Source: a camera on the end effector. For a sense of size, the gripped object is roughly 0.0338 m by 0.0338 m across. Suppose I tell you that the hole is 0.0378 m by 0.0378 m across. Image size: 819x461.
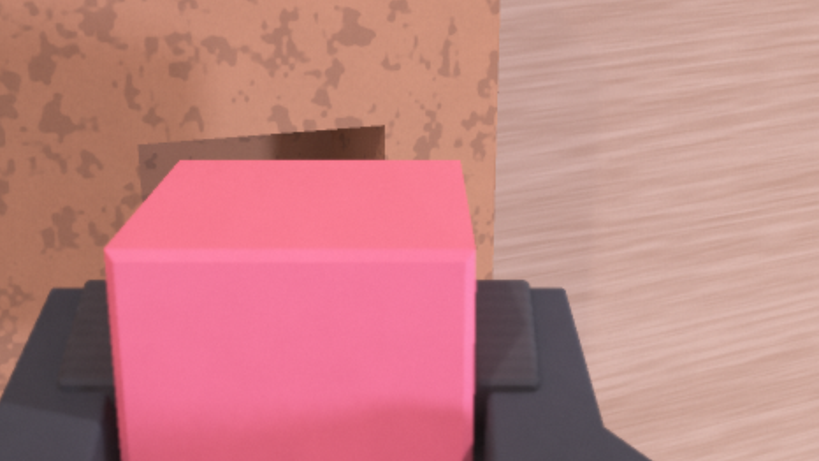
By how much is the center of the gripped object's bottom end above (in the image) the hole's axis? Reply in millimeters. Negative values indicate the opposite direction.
6
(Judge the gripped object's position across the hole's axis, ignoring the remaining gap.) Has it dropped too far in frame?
No
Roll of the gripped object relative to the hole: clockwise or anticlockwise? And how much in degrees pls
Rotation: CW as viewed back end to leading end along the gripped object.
0°
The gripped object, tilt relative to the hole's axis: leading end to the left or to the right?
Right
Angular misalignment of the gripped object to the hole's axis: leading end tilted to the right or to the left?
Right
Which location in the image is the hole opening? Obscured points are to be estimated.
[270, 257]
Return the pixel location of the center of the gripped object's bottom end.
[323, 291]
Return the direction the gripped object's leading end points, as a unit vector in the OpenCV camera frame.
[0.00, -0.34, 0.94]
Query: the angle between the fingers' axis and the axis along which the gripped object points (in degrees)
24°
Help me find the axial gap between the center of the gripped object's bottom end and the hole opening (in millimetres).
35 mm
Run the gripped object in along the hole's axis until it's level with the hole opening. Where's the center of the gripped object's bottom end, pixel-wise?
[245, 223]
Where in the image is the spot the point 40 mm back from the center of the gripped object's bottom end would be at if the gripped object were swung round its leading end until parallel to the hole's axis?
[459, 410]
